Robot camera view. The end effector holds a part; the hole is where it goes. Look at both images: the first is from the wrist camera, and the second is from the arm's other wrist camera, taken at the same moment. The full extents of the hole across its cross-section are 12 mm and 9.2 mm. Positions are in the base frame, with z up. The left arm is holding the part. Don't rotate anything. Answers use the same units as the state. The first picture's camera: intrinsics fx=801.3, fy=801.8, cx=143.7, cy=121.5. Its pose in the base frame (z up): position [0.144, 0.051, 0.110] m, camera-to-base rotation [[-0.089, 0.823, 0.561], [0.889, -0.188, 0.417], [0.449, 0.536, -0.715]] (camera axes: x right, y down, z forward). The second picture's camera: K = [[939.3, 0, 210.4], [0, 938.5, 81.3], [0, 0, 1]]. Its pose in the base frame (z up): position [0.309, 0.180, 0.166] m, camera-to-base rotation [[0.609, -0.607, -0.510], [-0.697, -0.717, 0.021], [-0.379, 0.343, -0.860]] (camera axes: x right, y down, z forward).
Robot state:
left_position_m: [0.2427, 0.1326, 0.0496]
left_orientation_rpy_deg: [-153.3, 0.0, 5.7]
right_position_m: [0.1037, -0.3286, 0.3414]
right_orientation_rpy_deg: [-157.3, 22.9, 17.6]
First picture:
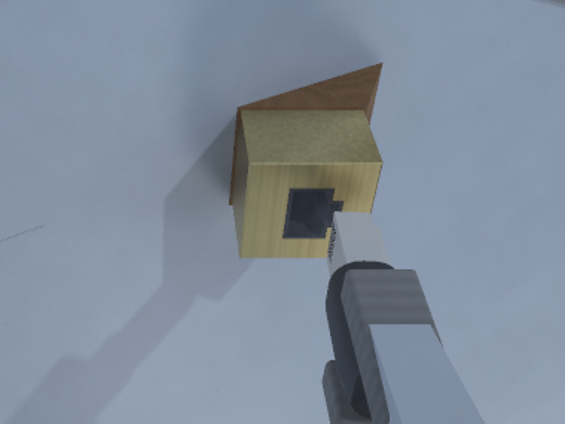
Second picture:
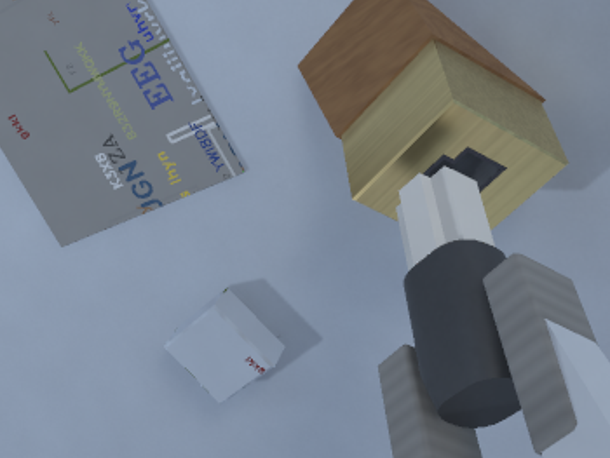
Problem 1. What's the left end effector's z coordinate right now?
0.0496 m

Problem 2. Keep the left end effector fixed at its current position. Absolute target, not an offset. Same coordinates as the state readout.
[0.2427, 0.1326, 0.0496]

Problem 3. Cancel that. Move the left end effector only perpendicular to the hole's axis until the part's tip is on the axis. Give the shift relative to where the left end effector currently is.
[0.0008, -0.0058, -0.0029]

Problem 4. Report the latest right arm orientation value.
[-157.3, 22.9, 17.6]
